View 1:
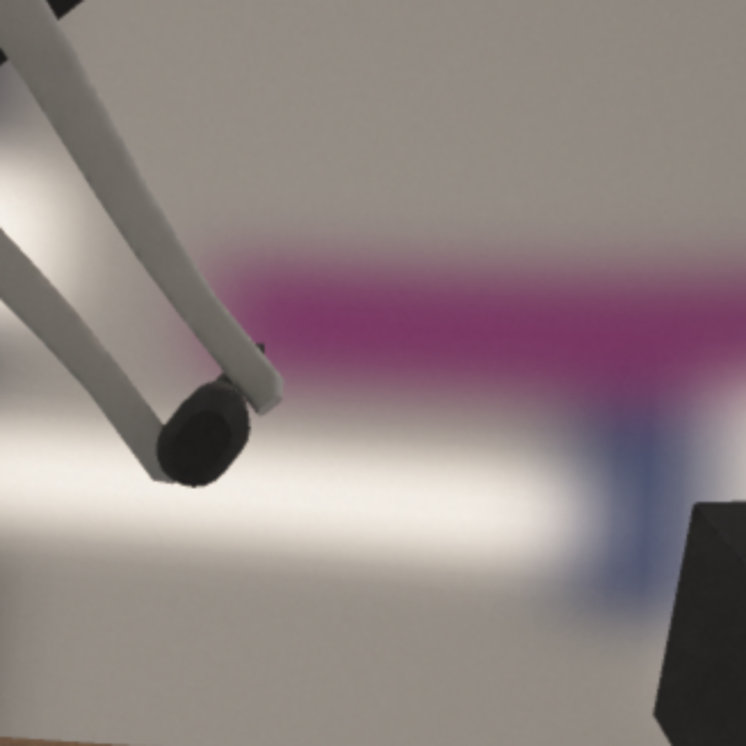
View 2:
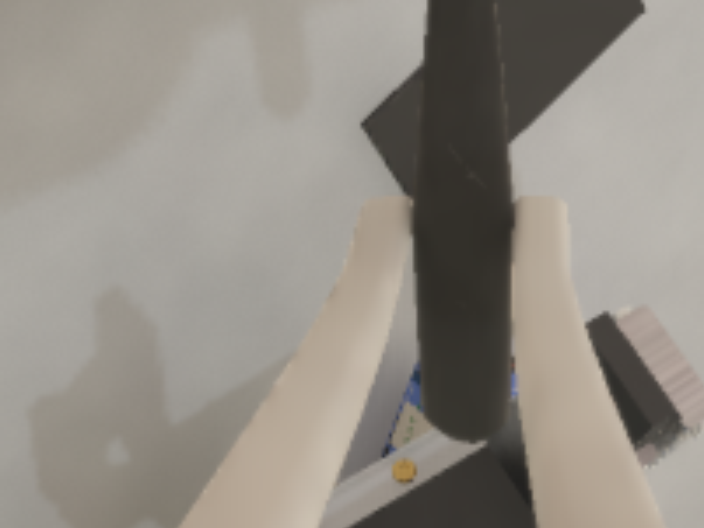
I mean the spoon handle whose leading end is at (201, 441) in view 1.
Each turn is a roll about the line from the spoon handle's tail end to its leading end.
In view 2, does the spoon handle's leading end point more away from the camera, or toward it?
away

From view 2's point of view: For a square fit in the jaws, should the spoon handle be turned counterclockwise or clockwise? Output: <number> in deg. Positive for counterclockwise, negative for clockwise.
14

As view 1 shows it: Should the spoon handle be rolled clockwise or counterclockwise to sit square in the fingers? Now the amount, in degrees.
clockwise, 14°

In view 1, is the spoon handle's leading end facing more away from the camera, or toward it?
toward

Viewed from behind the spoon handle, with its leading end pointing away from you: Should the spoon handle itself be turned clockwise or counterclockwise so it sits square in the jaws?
counterclockwise
